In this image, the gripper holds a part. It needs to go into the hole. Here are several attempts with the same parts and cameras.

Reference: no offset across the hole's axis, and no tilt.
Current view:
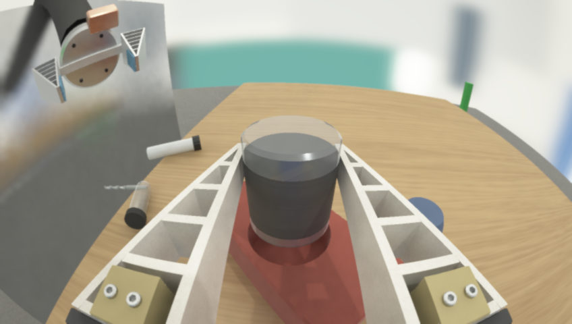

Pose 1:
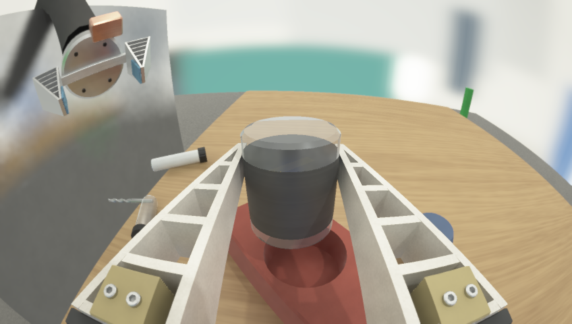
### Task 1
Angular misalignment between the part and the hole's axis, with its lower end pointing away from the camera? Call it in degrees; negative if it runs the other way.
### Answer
-4.8

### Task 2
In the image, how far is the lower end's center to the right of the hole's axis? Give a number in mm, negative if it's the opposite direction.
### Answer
-10

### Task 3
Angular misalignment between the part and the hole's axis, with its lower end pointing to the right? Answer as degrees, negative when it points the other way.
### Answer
2.0

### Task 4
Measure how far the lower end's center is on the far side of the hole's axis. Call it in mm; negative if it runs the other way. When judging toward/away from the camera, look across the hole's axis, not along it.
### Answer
5
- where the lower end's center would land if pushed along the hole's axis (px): (290, 245)

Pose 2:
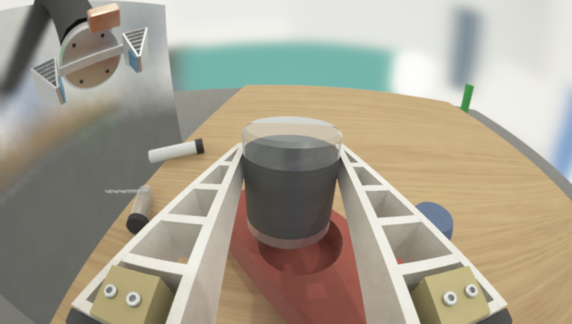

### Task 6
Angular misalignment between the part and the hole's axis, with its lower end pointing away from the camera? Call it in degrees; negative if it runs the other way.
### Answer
-6.8

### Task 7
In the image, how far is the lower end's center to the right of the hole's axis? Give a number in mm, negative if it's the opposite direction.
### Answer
-8

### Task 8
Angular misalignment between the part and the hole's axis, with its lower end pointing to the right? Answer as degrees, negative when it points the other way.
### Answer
-0.9

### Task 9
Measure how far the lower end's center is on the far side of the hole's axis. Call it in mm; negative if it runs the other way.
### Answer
1
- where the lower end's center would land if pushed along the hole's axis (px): (288, 236)

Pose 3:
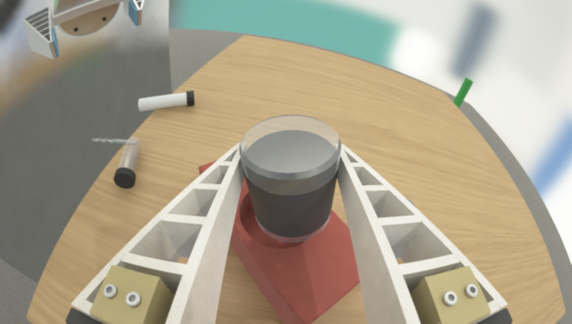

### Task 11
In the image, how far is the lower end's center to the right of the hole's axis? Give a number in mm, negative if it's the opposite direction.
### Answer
9

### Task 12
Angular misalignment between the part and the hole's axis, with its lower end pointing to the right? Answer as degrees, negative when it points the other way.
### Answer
12.8

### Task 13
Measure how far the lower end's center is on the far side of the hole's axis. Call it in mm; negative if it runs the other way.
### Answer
-3
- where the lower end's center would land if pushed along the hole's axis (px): (289, 219)

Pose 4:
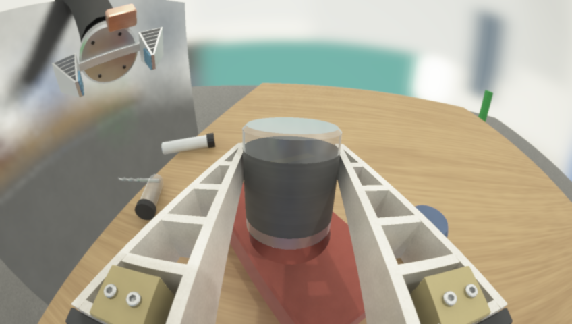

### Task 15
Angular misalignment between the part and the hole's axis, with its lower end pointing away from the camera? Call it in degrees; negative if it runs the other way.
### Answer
-11.8

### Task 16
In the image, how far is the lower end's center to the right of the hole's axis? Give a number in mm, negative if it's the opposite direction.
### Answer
-1

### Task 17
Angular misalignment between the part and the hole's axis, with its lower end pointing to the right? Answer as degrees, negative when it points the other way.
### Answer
-1.1

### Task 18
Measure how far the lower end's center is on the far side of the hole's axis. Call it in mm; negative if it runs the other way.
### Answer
-11
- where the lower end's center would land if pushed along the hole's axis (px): (287, 242)

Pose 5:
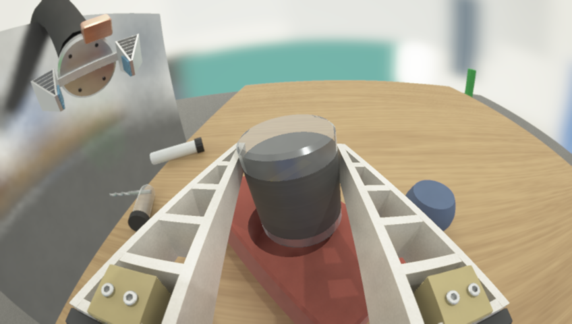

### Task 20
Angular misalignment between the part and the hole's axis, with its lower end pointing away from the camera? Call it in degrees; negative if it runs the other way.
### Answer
-0.8

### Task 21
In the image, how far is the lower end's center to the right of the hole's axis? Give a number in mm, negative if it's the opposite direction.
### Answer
7

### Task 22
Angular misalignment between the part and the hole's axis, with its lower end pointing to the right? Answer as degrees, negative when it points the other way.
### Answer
6.2

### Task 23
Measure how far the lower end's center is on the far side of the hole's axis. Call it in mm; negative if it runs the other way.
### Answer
0
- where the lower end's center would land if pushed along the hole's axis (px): (302, 220)

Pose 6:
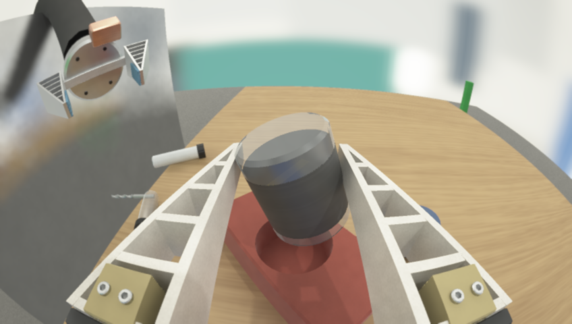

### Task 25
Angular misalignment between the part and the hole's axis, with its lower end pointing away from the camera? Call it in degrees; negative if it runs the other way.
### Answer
2.0

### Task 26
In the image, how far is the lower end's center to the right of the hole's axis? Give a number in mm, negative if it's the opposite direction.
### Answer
11

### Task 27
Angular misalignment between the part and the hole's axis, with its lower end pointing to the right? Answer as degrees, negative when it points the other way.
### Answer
18.4

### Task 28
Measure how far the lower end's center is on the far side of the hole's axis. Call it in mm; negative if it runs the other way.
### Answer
-1
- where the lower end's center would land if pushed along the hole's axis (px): (308, 242)
